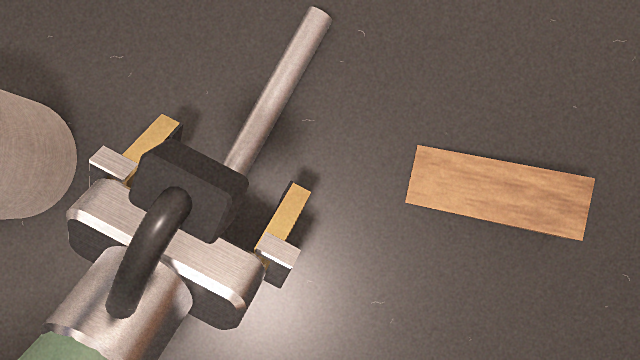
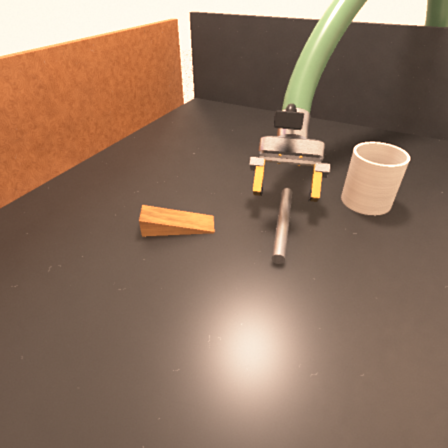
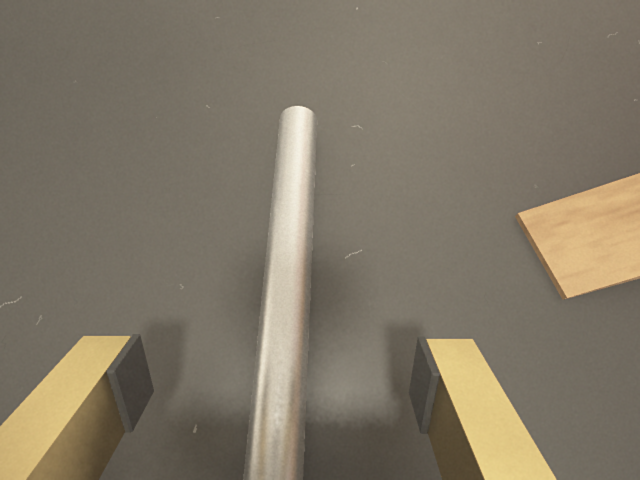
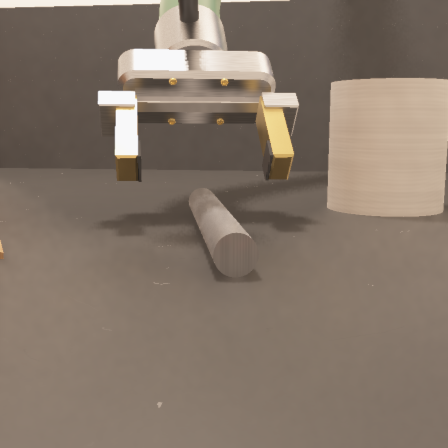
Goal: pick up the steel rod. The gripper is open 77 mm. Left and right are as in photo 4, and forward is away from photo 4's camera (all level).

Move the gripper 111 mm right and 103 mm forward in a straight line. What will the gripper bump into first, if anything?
The mug
